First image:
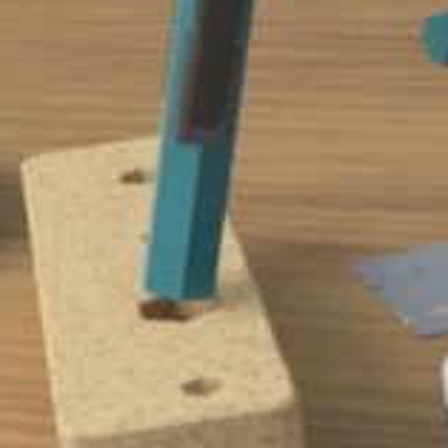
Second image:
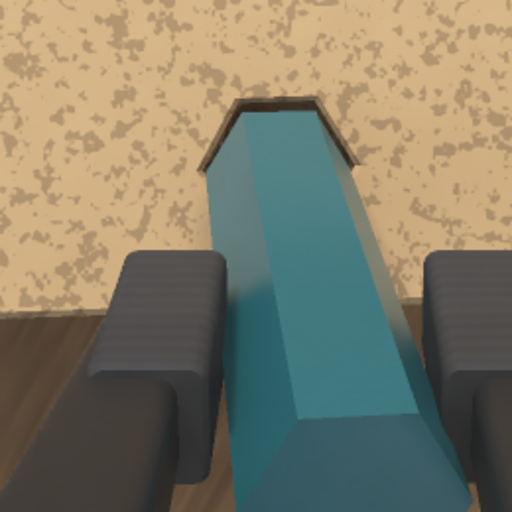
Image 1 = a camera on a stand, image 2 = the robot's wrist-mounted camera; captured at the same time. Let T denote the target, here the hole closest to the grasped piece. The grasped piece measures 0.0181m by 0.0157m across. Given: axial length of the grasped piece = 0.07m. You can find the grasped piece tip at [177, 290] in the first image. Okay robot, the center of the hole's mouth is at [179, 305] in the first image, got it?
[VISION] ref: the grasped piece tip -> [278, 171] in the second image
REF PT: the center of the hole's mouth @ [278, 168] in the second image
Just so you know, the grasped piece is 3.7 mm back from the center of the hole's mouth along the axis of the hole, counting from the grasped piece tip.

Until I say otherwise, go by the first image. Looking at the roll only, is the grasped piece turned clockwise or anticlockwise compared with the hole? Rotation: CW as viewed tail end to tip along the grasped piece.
clockwise

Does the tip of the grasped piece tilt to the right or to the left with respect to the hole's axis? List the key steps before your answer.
Tip at [177, 290]
30 mm back along its center line: [194, 160]
If it were straight, that would be at [159, 165]
The difference has a component of 35.1 px to the right
At about 4.57 px/mm, that's 35.1 / 4.57 = 7.7 mm
Its tail end leans asin(7.7 / 30) = 15° that way, so its tip points to the left
Answer: left

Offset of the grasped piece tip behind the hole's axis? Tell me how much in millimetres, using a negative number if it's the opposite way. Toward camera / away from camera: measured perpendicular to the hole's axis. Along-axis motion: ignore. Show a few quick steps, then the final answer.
Tip at [177, 290], hole at [179, 305]
Gap along the axis ≈ 3.7 mm
Pushed straight in, it lands at [179, 305]
Its miss has a component of 0.1 px away from the viewer
Scale that way ≈ 1.71 px/mm
Offset = 0.1 / 1.71 = 0.1 mm
Answer: 0.1

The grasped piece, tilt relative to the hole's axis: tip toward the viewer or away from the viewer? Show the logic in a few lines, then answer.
If it were straight, the grasped piece would be seen about 68° from end-on
It's seen about 75° from end-on
Its tail end leans 75 - 68 = 7° away from the viewer, so its tip points toward the viewer
Answer: toward
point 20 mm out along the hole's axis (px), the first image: [168, 222]
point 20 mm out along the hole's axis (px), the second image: [273, 186]
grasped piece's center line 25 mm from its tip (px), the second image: [297, 255]
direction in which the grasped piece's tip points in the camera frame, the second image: [-0.12, -0.28, 0.95]
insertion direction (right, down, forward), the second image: [-0.01, -0.02, 1.00]
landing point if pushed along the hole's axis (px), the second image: [279, 168]

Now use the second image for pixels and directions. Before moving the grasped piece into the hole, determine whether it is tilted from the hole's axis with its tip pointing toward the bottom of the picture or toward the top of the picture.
up

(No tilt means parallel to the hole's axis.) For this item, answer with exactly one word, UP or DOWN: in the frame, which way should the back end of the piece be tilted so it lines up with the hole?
UP
